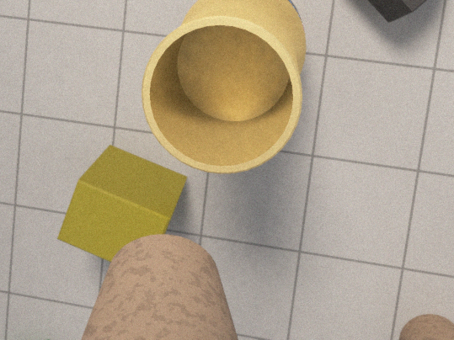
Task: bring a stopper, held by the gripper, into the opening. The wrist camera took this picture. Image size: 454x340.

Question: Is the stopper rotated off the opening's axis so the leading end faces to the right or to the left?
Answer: left
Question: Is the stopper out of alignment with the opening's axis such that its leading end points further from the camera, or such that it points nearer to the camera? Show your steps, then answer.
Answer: Leading end at [163, 278]
10 mm back along its center line: [161, 319]
If it were straight, that would be at [153, 305]
The difference has a component of 11.4 px further from the camera
At about 5.1 px/mm, that's 11.4 / 5.1 = 2.2 mm
Its tail end leans asin(2.2 / 10) = 13° that way, so its leading end points nearer to the camera
Answer: nearer
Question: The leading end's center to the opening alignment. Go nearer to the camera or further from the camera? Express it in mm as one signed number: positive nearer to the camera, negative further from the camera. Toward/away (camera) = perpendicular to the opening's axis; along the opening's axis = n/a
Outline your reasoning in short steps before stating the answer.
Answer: Leading end at [163, 278], opening at [220, 96]
Gap along the axis ≈ 5.1 mm
Pushed straight in, it lands at [167, 266]
Its miss has a component of 177.1 px further from the camera
Scale that way ≈ 4.82 px/mm
Offset = 177.1 / 4.82 = 36.7 mm
Answer: +36.7
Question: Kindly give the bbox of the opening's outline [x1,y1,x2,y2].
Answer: [149, 25, 292, 165]
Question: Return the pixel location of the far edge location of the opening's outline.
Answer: [195, 160]
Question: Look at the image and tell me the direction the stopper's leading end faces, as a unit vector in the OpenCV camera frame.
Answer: [0.01, -0.40, 0.92]
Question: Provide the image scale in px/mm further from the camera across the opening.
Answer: 5.0
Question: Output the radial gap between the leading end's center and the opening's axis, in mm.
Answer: 36.8 mm
